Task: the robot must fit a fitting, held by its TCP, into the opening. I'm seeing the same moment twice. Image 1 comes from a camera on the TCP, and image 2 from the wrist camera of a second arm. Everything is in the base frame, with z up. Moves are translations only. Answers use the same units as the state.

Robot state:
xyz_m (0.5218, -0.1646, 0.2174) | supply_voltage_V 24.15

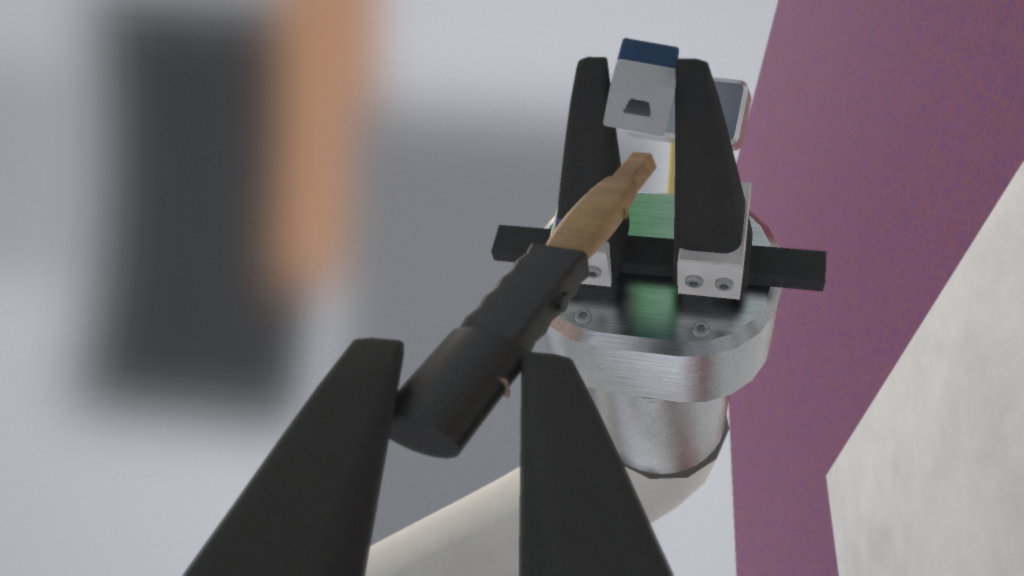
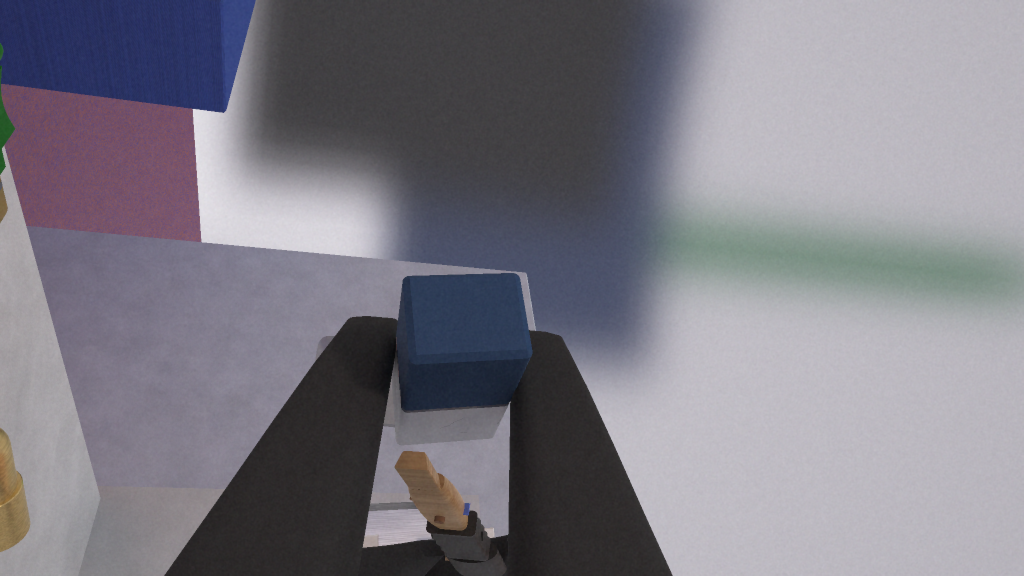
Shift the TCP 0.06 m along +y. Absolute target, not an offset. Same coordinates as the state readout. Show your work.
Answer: Now at (0.5218, -0.1646, 0.2174)
Move by (0.0000, 0.0600, 0.0000)
x: 0.5218 + 0.0000 = 0.5218
y: -0.1646 + 0.0600 = -0.1046
z: 0.2174 + 0.0000 = 0.2174
Answer: (0.5218, -0.1046, 0.2174)

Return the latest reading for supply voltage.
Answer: 24.15 V
